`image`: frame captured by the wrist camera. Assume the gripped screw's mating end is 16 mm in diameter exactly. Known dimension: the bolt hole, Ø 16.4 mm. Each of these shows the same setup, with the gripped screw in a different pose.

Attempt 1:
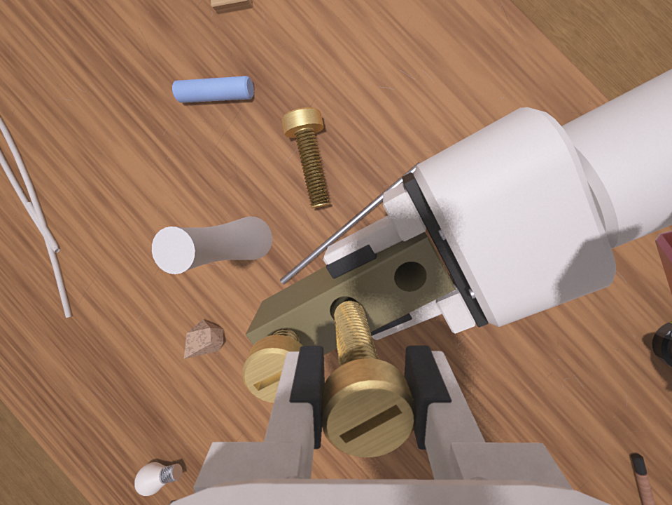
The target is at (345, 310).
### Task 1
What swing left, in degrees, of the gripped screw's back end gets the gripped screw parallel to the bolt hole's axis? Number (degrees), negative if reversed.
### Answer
4.3
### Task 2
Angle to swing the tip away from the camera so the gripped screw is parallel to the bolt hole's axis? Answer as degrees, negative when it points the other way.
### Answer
0.3
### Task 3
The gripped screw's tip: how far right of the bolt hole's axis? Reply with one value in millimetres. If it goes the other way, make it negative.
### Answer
2

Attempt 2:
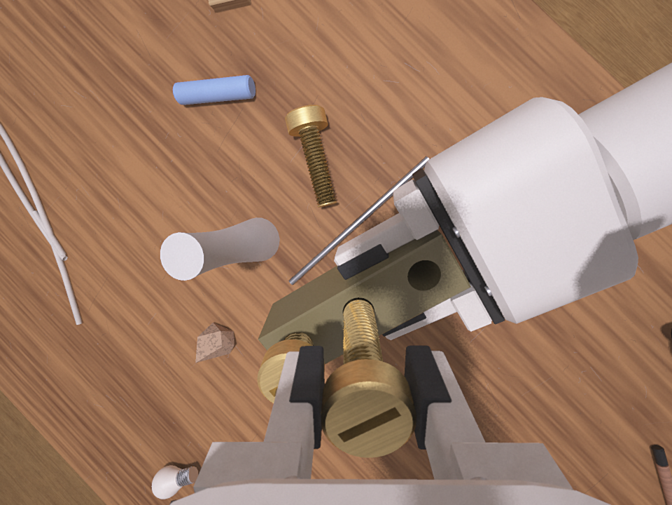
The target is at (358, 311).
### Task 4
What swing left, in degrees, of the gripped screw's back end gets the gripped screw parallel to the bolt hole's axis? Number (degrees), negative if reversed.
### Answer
0.0
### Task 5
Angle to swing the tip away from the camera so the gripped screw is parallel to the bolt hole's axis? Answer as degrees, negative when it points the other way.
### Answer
0.0
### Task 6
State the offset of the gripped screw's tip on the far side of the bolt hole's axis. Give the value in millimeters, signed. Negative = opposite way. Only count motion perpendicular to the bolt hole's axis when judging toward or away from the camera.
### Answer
0
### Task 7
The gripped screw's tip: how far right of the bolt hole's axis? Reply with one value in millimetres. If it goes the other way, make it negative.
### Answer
0

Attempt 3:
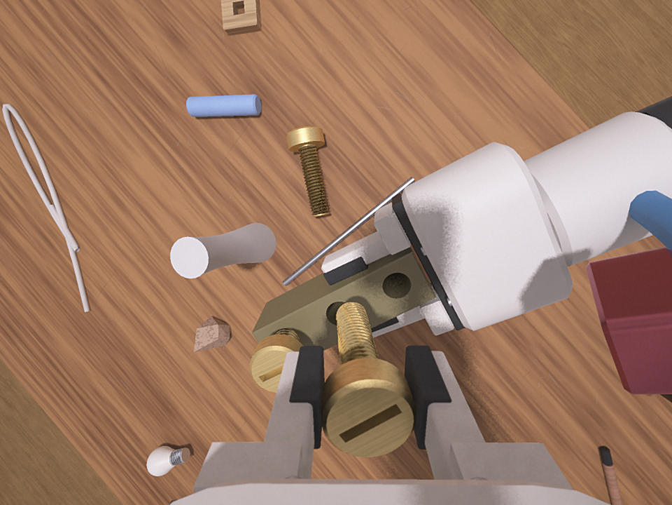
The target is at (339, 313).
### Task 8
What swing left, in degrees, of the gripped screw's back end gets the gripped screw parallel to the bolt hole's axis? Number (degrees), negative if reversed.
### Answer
4.1
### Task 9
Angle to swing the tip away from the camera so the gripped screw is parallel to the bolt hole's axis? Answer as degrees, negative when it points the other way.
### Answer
-1.4
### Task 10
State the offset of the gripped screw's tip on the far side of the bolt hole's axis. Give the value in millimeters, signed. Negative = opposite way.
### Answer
-13
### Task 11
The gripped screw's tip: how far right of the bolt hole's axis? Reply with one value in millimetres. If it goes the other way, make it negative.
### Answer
6

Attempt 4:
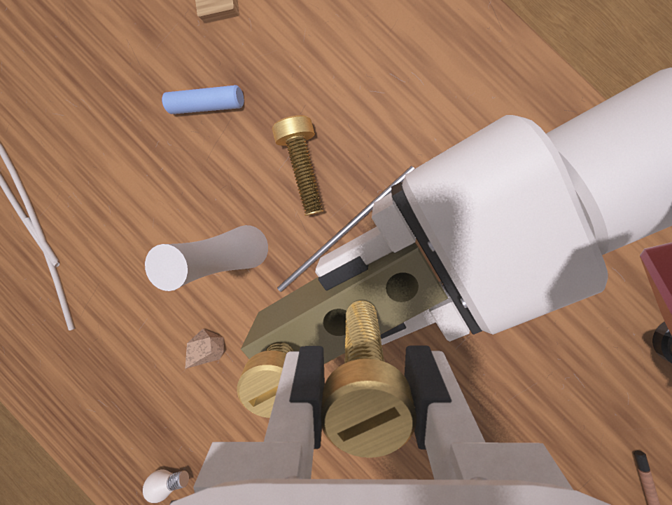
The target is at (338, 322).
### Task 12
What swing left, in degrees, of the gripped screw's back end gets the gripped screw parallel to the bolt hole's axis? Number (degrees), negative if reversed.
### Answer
-1.2
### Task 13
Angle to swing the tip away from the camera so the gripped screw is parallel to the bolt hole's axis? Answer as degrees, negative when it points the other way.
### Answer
-0.5
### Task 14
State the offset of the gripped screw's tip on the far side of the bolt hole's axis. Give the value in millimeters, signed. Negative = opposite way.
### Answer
-6
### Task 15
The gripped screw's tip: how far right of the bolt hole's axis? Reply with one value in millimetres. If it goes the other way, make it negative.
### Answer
12
